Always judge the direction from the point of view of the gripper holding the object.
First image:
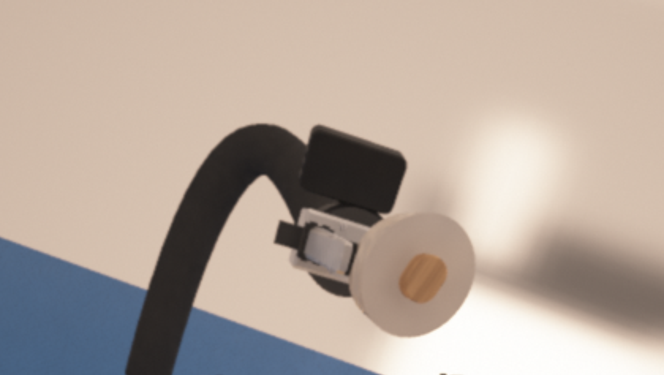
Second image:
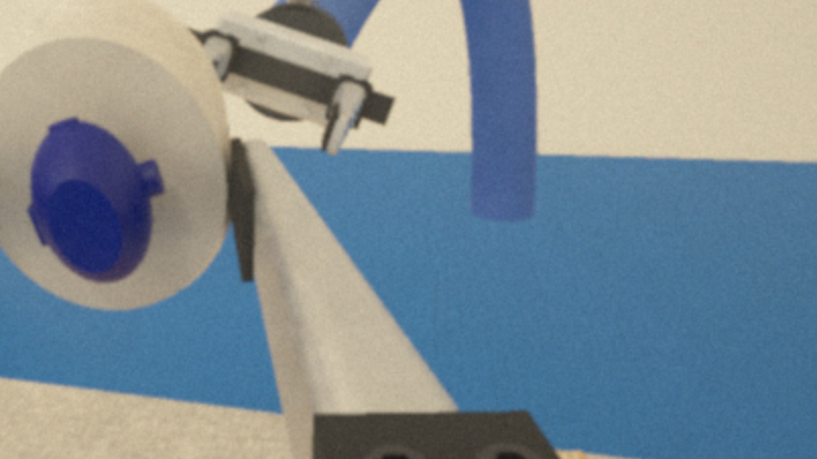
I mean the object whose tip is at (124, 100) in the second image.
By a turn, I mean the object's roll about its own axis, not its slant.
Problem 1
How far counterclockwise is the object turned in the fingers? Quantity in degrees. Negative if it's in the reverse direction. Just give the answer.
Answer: 18

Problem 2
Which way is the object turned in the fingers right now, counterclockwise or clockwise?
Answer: counterclockwise
